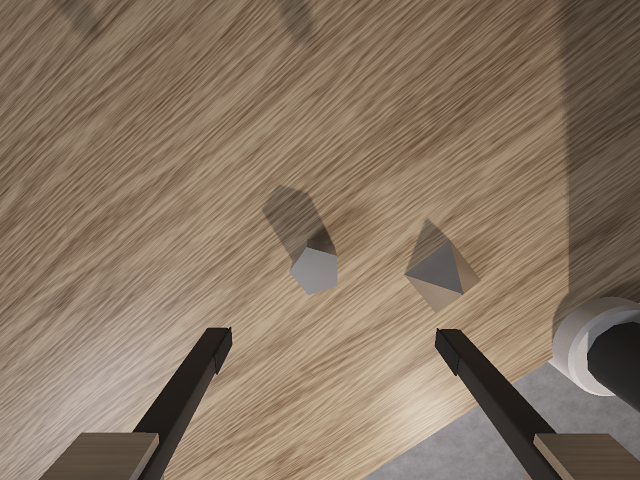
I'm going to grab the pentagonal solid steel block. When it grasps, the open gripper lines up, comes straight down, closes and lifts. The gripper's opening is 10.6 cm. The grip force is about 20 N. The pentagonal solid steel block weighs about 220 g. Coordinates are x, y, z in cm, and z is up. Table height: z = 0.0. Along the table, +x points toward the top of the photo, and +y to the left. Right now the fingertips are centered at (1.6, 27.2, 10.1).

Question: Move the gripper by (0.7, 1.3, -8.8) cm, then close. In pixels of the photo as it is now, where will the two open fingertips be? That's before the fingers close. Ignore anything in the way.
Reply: (247, 268) and (376, 270)

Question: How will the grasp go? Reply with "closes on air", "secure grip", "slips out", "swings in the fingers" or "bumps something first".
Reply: secure grip
